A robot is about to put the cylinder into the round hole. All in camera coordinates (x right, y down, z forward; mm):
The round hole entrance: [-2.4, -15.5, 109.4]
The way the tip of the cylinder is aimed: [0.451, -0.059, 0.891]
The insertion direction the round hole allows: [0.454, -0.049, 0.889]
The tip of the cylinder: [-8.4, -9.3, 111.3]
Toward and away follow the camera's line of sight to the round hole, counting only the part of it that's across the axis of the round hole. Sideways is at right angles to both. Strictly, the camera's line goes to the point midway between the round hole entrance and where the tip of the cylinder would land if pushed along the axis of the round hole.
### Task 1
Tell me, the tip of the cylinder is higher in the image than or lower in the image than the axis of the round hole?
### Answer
Lower
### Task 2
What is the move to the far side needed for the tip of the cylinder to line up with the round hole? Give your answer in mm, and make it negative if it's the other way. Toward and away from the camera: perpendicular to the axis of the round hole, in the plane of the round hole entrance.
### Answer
-5
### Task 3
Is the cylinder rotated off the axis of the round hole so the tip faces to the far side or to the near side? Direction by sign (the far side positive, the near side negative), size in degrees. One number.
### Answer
+0.3
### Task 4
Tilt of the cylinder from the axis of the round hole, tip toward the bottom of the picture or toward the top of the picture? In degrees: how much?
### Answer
Up, 0.5°
